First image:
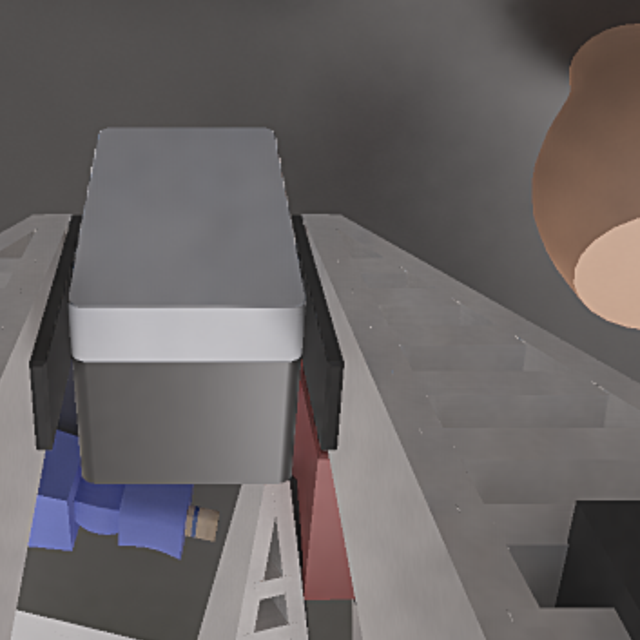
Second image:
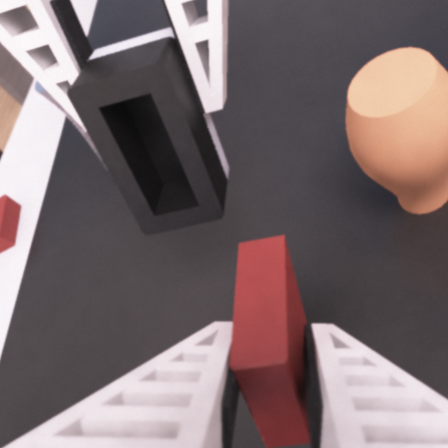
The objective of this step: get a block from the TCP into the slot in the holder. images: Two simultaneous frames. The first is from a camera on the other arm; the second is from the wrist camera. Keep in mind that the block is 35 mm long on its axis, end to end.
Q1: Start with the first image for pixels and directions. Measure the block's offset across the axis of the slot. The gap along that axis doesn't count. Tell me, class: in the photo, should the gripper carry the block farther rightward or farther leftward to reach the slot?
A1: It should carry it farther leftward.
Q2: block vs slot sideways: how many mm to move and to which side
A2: 21.6 mm, left
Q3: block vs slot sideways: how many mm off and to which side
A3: 21.6 mm, right
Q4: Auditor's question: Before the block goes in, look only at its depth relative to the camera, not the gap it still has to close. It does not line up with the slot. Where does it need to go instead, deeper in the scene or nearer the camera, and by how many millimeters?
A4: Nearer the camera, 26.2 mm
